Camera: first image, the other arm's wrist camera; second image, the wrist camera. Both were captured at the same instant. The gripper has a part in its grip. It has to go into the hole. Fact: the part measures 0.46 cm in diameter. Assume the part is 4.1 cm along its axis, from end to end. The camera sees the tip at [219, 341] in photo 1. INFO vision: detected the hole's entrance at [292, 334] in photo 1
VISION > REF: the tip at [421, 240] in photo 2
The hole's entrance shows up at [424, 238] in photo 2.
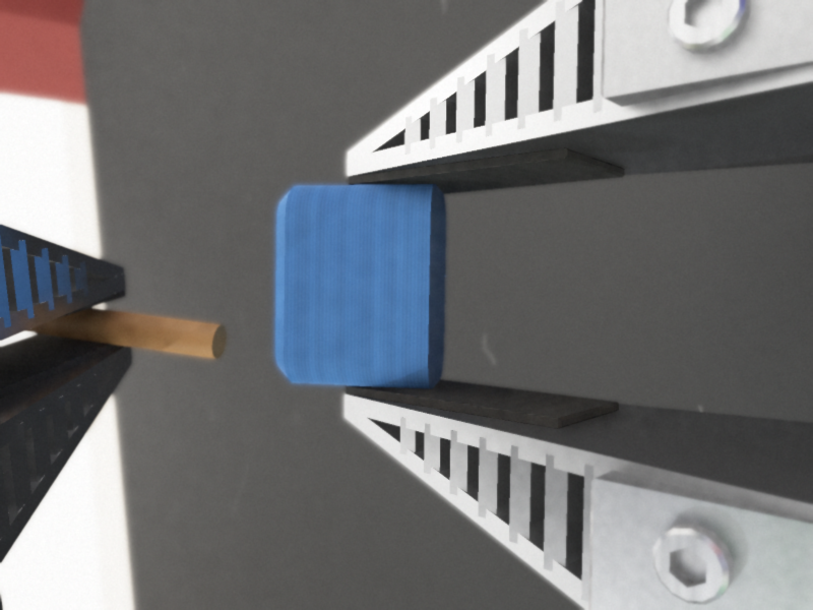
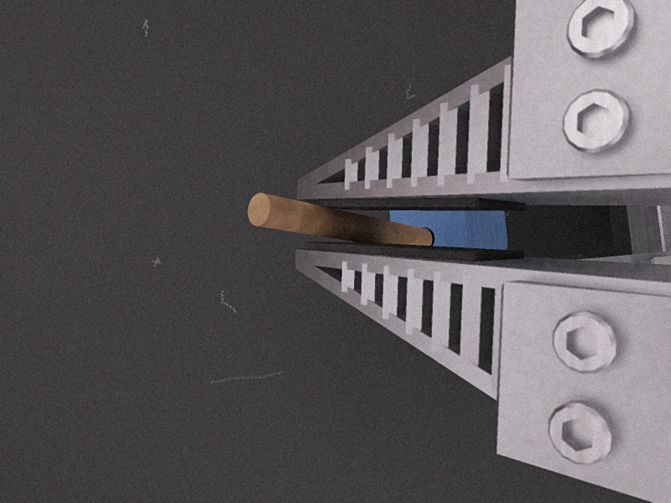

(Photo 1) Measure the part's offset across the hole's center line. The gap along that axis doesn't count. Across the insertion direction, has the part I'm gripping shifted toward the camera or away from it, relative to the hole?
It has shifted toward the camera.
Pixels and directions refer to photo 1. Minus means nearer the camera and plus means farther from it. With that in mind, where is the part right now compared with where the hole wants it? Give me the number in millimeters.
-5 mm
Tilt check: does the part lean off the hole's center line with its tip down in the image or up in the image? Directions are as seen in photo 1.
Down
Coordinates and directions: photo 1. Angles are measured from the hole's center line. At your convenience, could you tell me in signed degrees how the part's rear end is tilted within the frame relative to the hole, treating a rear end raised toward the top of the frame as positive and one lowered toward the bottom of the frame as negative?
+6°
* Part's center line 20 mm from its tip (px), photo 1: [83, 323]
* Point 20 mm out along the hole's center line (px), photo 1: [159, 330]
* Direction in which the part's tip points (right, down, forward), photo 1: [0.98, 0.12, -0.14]
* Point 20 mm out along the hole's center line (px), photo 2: [365, 238]
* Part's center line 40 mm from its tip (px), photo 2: [265, 210]
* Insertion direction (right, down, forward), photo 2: [0.67, -0.01, 0.74]
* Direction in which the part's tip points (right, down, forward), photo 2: [0.66, 0.09, 0.74]
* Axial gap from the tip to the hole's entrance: 9 mm
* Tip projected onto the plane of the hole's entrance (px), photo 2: [445, 240]
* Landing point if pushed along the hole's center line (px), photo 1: [280, 343]
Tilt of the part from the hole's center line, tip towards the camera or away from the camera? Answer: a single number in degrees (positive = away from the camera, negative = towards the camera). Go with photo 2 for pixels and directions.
0
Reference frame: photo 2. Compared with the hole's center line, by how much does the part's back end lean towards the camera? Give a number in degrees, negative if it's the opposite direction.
0
